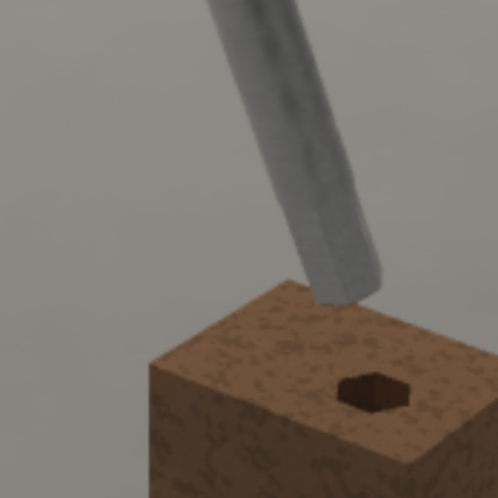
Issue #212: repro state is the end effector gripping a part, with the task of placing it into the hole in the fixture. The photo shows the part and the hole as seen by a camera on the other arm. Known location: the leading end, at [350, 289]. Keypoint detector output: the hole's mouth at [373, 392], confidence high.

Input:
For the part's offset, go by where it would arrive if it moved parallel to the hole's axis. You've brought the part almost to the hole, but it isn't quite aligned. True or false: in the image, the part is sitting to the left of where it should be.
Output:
True
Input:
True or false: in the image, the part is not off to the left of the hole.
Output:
False
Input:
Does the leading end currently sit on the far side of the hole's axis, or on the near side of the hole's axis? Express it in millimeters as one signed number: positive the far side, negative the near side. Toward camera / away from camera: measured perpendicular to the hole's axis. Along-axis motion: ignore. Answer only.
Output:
-4.2
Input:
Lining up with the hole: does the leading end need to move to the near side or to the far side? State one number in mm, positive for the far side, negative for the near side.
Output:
4.2
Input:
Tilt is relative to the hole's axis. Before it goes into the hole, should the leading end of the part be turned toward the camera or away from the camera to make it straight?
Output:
toward
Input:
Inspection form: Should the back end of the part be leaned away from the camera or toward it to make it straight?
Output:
The back end should be leaned 2° away from the camera.
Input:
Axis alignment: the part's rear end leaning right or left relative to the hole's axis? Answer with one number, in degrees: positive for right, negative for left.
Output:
-19
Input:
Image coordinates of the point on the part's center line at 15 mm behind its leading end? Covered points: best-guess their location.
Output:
[299, 139]
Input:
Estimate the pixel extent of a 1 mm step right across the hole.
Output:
11.0
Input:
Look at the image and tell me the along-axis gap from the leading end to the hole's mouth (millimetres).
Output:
12.8 mm
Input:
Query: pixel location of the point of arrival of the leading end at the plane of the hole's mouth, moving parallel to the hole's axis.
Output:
[344, 415]
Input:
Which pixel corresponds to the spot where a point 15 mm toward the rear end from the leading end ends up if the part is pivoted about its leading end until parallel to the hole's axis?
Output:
[357, 132]
